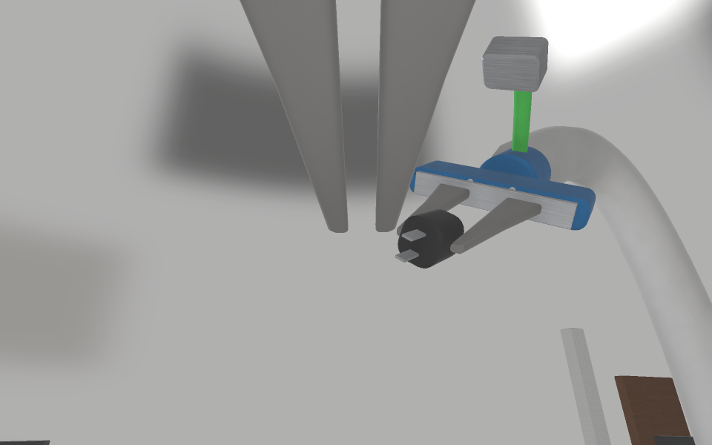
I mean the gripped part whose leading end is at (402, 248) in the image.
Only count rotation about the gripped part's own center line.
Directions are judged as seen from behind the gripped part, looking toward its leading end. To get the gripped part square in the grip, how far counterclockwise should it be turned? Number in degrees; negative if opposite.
-9
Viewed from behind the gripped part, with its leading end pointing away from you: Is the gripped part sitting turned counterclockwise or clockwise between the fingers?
Counterclockwise
